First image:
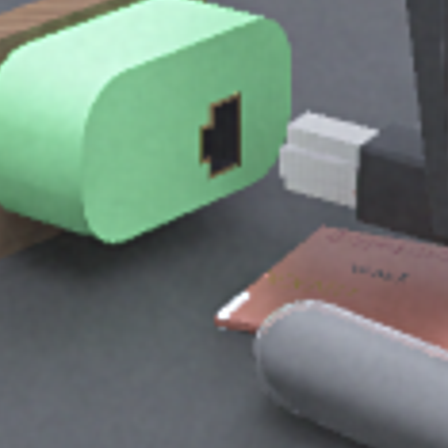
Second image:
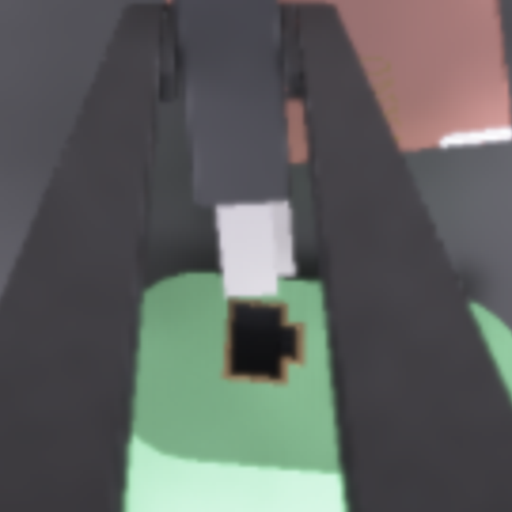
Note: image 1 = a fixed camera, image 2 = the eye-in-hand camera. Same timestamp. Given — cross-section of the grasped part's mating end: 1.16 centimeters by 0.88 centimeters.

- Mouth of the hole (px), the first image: (224, 135)
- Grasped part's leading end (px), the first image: (295, 149)
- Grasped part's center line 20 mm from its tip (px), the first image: (399, 178)
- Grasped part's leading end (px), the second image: (250, 264)
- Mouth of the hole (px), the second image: (256, 339)
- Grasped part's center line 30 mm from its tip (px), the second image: (233, 67)
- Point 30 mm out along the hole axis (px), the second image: (270, 168)
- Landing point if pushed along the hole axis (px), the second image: (245, 340)
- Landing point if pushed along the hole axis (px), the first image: (230, 132)

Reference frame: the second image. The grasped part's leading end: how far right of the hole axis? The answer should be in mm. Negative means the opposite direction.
-2

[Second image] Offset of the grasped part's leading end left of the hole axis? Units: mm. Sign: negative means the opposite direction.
+2

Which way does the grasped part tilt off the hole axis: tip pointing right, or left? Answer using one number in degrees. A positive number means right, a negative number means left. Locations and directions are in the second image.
+7

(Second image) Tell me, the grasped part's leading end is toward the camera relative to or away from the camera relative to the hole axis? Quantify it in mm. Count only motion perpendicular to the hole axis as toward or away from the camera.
0 mm

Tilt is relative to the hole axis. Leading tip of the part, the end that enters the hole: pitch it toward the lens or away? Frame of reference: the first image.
Away
